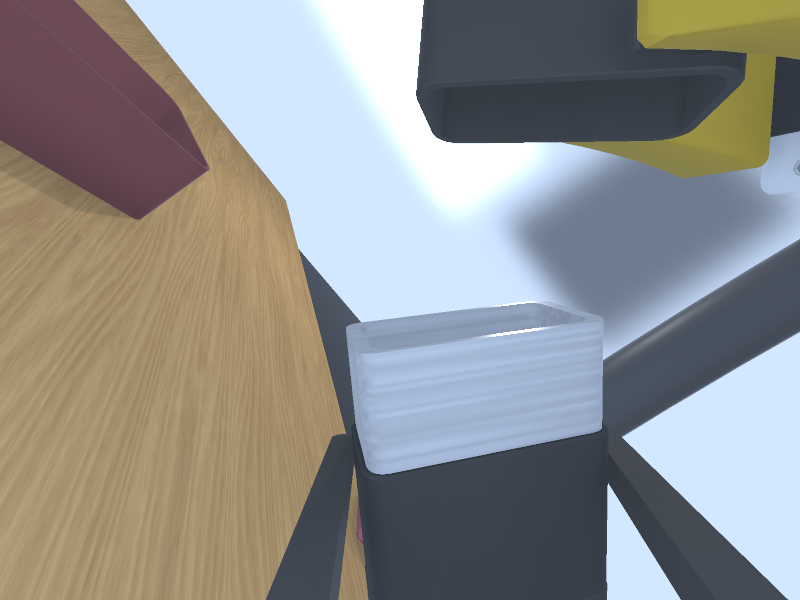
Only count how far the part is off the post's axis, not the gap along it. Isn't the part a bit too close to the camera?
No

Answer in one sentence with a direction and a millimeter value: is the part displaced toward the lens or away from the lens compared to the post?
It is displaced 10.7 mm away from the lens.

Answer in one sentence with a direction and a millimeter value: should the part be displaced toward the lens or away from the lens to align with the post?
It should be displaced 10.7 mm toward the lens.

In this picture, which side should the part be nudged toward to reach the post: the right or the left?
It should be nudged toward the left.

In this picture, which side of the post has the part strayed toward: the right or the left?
It has strayed toward the right.

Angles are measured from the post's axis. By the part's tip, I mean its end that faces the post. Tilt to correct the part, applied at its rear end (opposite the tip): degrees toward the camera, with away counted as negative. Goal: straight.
12°

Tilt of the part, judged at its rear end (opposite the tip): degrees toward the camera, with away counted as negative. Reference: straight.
-12°

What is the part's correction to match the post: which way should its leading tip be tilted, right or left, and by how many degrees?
Right, 6 degrees

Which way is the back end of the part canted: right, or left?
It's canted right.
